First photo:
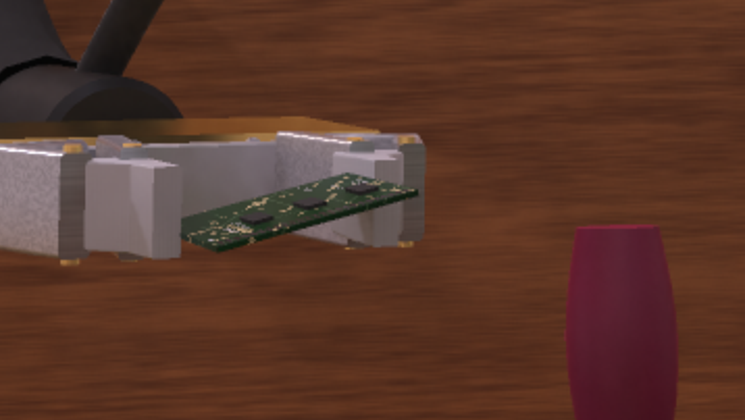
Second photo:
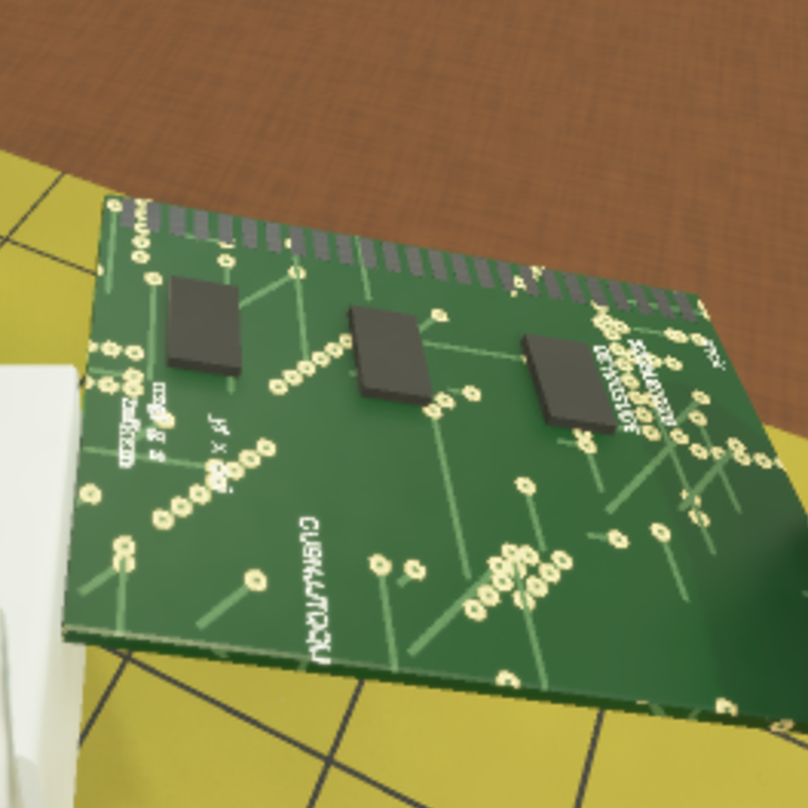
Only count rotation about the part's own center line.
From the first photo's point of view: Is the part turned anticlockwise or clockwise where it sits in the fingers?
anticlockwise
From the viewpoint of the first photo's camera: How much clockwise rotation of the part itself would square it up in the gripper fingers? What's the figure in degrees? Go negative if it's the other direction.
12
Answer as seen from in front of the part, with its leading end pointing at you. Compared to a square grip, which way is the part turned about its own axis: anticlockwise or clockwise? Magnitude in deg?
anticlockwise, 12°
